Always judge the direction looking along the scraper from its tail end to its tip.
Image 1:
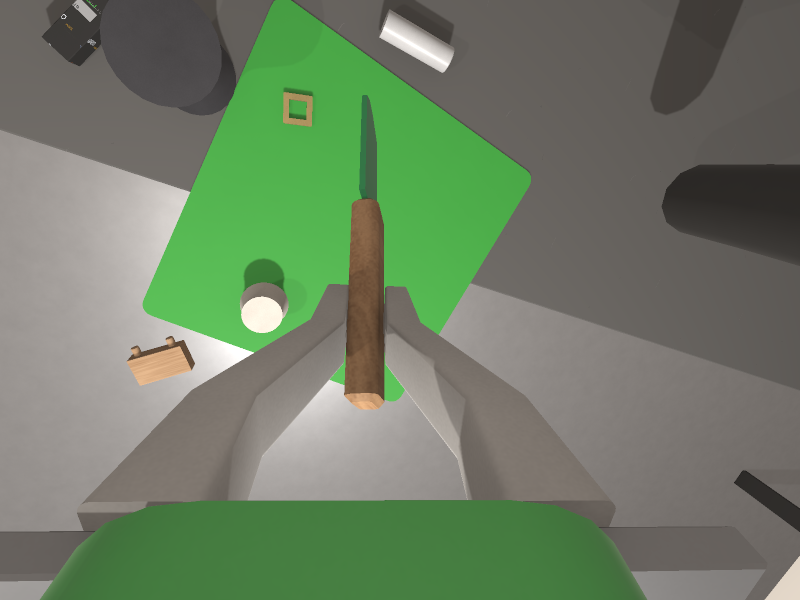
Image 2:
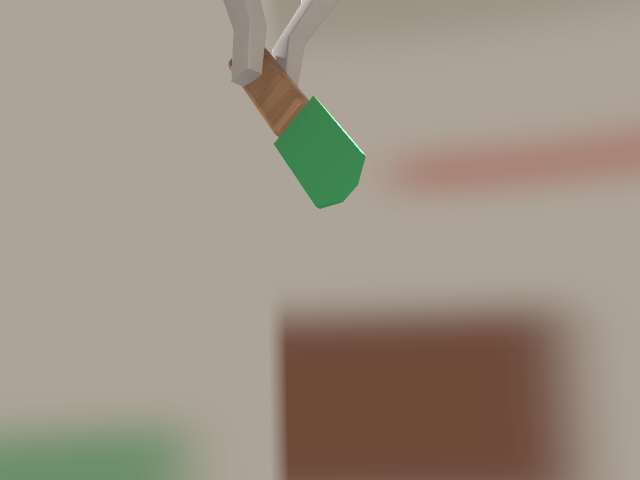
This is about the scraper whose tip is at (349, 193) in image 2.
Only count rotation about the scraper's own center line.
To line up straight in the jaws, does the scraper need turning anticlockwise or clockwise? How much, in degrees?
Clockwise, 11.1°
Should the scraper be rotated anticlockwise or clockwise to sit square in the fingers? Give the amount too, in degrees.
Clockwise, 11.1°
